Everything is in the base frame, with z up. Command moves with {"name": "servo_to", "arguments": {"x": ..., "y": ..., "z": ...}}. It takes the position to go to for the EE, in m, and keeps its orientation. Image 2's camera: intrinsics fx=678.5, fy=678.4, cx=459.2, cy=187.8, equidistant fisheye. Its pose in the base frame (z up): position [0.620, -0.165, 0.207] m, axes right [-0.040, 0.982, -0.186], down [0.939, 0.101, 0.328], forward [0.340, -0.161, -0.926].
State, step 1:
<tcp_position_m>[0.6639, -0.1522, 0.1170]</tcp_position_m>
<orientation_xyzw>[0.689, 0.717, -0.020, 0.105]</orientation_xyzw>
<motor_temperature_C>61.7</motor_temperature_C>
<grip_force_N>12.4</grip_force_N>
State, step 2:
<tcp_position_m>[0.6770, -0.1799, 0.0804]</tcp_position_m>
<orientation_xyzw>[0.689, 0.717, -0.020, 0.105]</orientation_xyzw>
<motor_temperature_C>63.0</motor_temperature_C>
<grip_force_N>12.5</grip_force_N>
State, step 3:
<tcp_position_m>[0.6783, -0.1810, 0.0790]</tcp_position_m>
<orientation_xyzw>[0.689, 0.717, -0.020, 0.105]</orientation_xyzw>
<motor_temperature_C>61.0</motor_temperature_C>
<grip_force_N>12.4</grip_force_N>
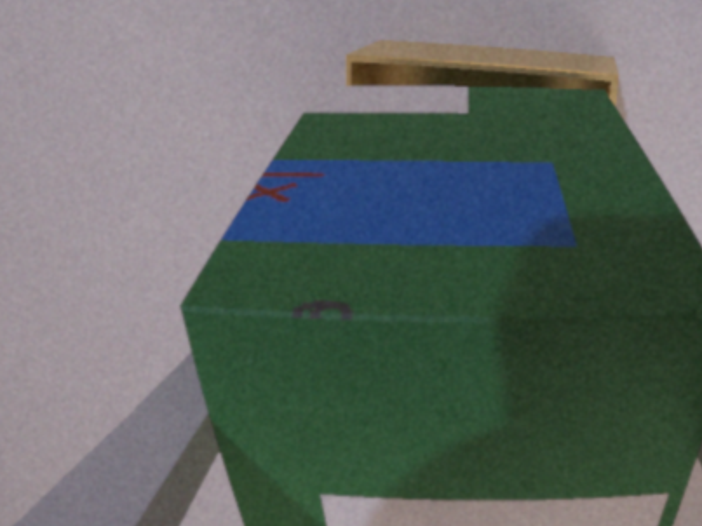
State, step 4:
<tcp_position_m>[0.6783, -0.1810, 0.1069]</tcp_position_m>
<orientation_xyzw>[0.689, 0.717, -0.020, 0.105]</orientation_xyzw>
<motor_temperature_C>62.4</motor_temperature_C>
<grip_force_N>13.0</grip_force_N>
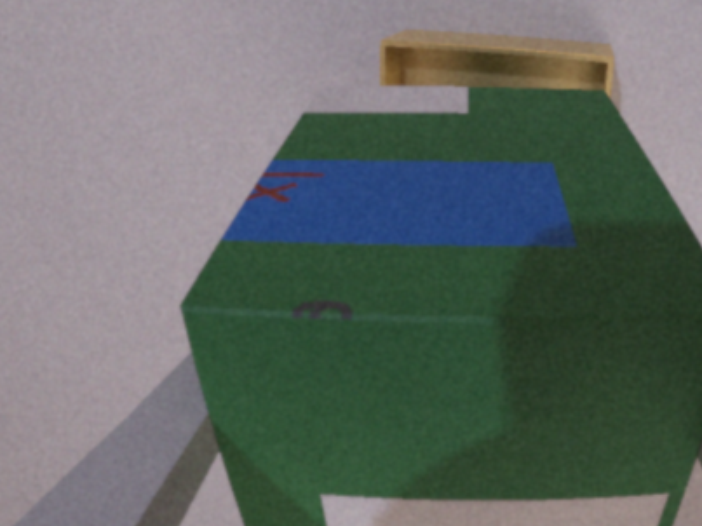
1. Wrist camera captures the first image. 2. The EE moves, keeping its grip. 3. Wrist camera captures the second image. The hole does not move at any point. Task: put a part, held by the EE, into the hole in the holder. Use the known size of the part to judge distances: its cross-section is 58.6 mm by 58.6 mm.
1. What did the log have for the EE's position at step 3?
[0.6783, -0.1810, 0.0790]
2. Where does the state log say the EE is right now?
[0.6783, -0.1810, 0.1069]
